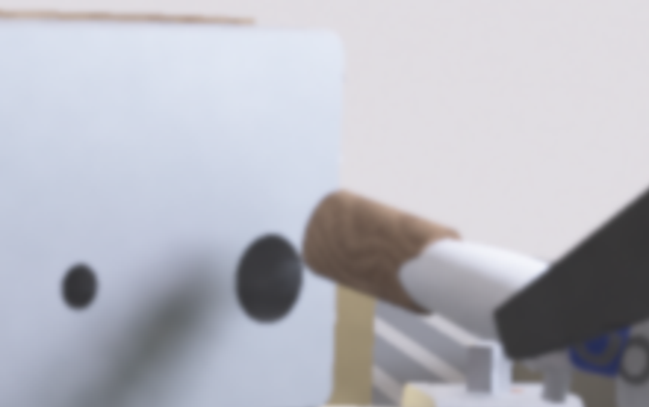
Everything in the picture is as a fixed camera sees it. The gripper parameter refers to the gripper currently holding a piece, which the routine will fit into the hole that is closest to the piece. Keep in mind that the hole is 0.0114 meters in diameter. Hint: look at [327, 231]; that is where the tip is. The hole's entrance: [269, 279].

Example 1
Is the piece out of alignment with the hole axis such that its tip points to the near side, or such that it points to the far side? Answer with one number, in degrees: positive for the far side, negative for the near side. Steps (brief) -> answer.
If it were straight, the piece would be seen about 42° from end-on
It's seen about 58° from end-on
Its tail end leans 58 - 42 = 16° to the far side, so its tip points to the near side
Final answer: -16
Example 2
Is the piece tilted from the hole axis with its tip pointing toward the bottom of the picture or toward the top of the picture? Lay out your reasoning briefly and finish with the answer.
Tip at [327, 231]
30 mm back along its center line: [532, 308]
If it were straight, that would be at [503, 253]
The difference has a component of 50.7 px toward the bottom of the picture
At about 8.67 px/mm, that's 50.7 / 8.67 = 5.8 mm
Its tail end leans asin(5.8 / 30) = 11° that way, so its tip points toward the top of the picture
Final answer: up
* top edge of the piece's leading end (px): [340, 190]
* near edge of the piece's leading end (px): [303, 230]
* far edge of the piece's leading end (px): [351, 233]
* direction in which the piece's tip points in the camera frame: [-0.81, -0.32, 0.49]
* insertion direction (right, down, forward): [-0.69, -0.12, 0.71]
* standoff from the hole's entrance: 9.9 mm
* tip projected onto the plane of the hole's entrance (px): [273, 225]
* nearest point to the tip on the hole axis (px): [323, 286]
